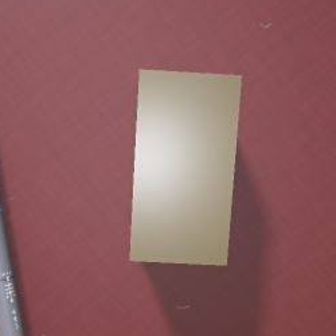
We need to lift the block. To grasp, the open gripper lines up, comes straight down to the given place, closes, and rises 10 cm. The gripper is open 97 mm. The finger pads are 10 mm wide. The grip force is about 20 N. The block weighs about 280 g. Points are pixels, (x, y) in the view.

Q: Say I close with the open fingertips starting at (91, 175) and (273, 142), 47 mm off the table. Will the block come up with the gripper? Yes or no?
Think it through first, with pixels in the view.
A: Way in: clear.
The fingers overlap it by 25 mm from their tips.
Width at the pads: 50 mm
Once gripped, the pads press on it about 15° from head-on.
Weight: about 280 g
Center of mass: (177, 168), 5 mm horizontally from the middle of where it's gripped
The pads can hold that.
Answer: Yes
